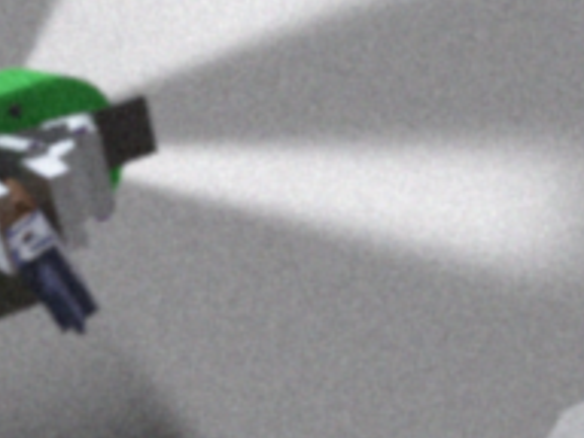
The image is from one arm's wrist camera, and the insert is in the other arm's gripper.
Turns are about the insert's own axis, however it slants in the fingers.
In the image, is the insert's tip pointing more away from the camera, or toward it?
Toward
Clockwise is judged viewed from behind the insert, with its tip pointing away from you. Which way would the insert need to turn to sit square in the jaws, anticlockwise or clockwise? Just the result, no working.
Anticlockwise
